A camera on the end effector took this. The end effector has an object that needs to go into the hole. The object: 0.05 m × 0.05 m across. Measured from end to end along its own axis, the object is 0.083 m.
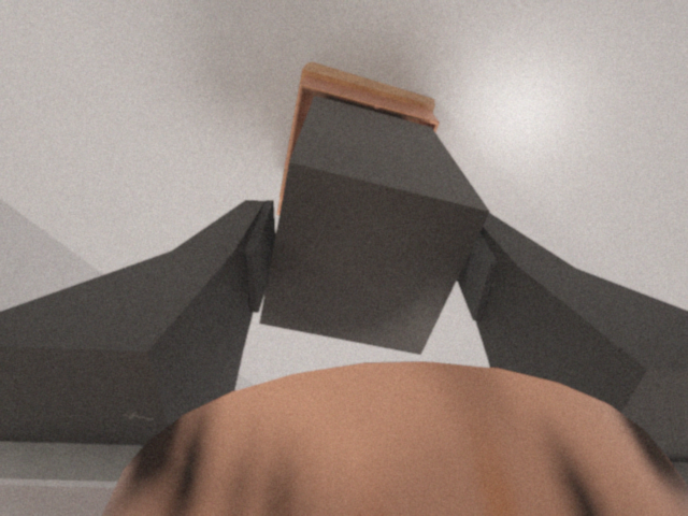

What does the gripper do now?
It's lined up and straight, so guide it straight in.
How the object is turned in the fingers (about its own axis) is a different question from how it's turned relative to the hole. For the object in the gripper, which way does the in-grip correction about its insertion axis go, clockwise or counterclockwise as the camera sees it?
counterclockwise
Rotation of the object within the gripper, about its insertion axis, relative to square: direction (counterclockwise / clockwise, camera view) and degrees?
clockwise, 12°
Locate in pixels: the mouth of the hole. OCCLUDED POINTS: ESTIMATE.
(353, 171)
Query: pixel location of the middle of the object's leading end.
(358, 169)
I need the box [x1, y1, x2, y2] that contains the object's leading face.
[291, 95, 431, 230]
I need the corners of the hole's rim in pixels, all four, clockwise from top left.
(302, 88), (436, 124), (394, 239), (279, 213)
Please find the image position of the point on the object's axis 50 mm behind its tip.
(361, 219)
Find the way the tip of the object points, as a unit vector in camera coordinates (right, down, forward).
[0.00, -0.53, 0.85]
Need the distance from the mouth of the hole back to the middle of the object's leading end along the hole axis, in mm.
3.1 mm
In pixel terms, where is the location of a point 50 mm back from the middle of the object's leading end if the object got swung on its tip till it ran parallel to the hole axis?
(361, 219)
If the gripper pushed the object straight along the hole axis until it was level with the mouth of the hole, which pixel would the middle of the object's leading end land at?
(358, 166)
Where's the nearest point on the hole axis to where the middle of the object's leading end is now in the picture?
(353, 174)
